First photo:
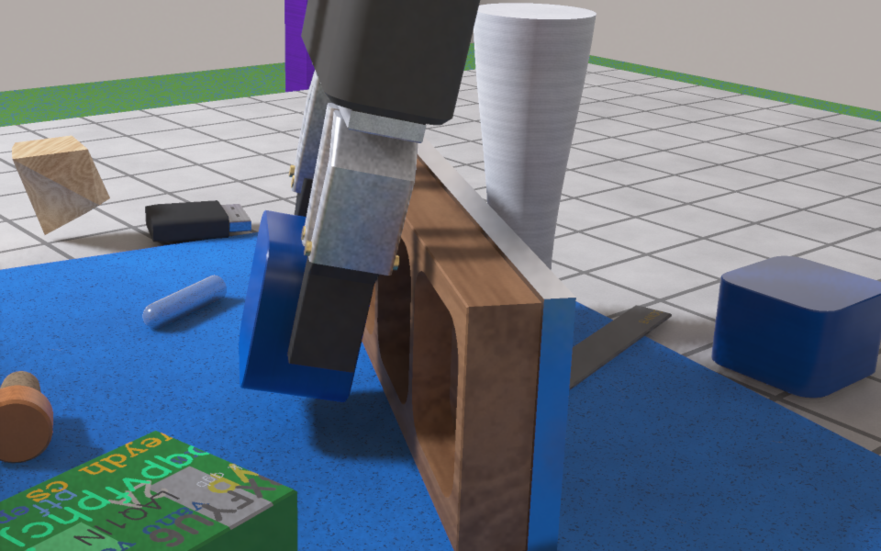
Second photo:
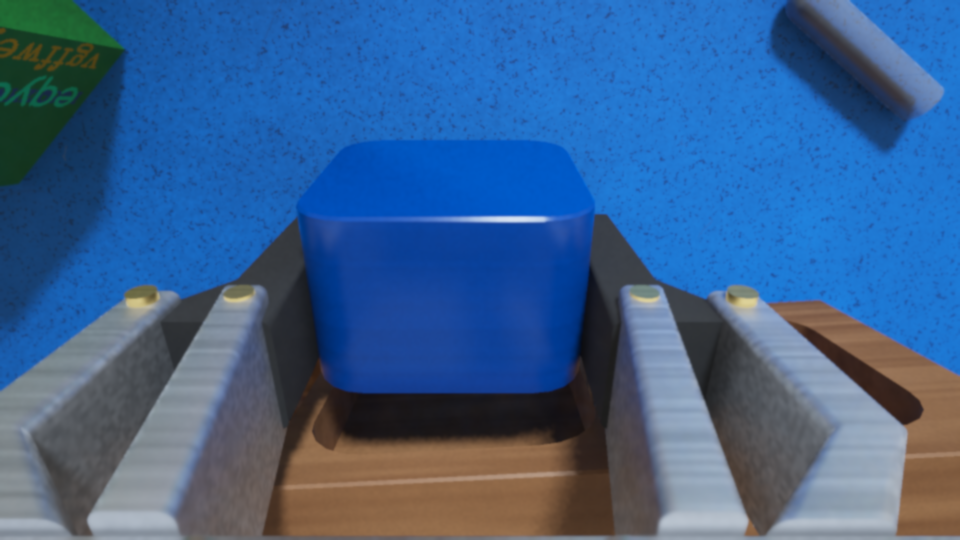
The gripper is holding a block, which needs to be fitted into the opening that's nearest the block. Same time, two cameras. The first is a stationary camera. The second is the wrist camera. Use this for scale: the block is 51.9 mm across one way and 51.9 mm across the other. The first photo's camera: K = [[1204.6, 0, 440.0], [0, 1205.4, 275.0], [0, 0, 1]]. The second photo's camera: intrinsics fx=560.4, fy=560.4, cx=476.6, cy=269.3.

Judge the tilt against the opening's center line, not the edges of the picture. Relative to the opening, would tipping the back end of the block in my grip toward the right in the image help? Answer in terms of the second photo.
No
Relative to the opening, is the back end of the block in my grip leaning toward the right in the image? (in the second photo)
Yes
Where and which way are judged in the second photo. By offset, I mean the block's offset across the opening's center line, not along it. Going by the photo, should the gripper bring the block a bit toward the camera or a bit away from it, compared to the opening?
A bit toward the camera, 1.6 mm.
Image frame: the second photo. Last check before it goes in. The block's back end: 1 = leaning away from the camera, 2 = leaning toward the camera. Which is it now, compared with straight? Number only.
2
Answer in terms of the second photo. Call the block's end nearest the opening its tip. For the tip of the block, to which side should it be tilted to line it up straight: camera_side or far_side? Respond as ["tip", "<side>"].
["tip", "camera_side"]
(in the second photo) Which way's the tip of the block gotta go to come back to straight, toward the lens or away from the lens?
Toward
